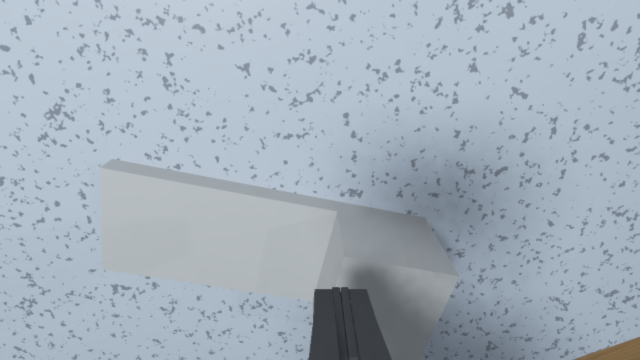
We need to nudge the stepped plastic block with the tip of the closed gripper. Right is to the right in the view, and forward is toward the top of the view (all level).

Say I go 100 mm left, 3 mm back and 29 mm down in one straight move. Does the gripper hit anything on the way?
No.
